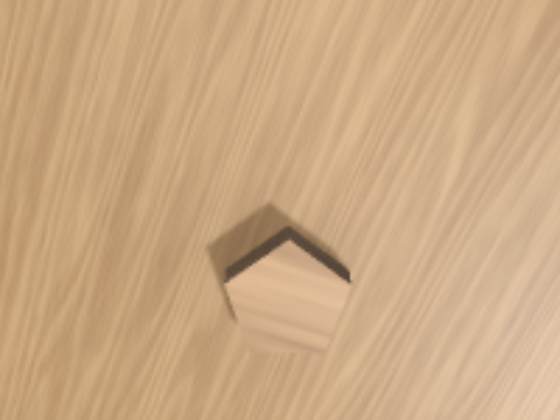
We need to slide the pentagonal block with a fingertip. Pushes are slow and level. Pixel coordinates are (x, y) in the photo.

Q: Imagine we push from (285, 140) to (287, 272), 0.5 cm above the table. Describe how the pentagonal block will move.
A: It slides along with almost no turn.
